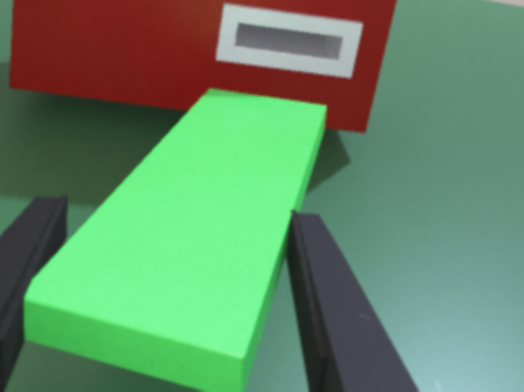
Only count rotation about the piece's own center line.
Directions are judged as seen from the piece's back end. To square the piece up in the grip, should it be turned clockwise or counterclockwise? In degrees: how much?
2° clockwise

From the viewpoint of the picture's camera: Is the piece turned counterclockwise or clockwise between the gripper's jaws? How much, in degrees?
2° counterclockwise

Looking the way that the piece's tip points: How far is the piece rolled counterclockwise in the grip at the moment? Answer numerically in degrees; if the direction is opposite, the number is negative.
+2
